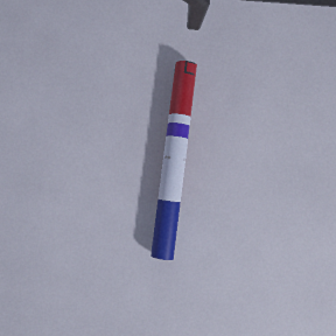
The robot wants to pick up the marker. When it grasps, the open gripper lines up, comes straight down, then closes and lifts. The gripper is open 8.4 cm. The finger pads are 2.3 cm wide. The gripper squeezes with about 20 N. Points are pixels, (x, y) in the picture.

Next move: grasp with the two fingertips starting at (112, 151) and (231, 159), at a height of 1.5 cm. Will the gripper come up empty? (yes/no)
yes
